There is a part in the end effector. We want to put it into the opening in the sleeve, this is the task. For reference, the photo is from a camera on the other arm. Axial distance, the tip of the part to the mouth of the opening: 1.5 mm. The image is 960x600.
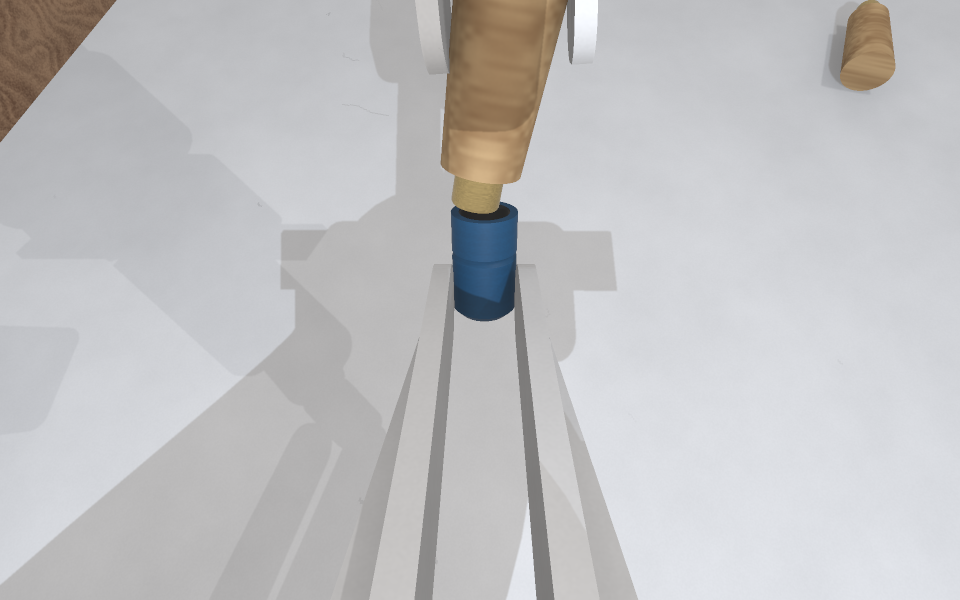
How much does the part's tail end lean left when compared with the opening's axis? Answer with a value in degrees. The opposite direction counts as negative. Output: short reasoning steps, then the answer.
Leading end at [474, 204]
30 mm back along its center line: [495, 83]
If it were straight, that would be at [473, 80]
The difference has a component of 21.6 px right
At about 4.3 px/mm, that's 21.6 / 4.3 = 5.0 mm
Its tail end leans asin(5.0 / 30) = 10° that way, so its leading end points left
=> -10

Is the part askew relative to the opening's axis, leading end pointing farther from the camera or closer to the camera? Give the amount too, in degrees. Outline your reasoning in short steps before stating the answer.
If it were straight, the part would be seen about 71° from end-on
It's seen about 69° from end-on
Its tail end leans 71 - 69 = 2° closer to the camera, so its leading end points farther from the camera
=> farther, 2 deg

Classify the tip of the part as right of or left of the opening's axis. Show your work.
Leading end at [474, 204], opening at [484, 211]
Gap along the axis ≈ 1.5 mm
Pushed straight in, it lands at [474, 209]
Its miss has a component of 9.4 px left
Scale that way ≈ 3.85 px/mm
Offset = 9.4 / 3.85 = 2.4 mm
=> left
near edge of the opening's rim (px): [484, 220]
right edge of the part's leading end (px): [497, 207]
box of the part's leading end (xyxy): [452, 195, 497, 213]
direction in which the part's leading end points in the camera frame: [-0.17, 0.85, 0.51]
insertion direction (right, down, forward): [0.00, 0.87, 0.49]
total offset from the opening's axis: 2.7 mm
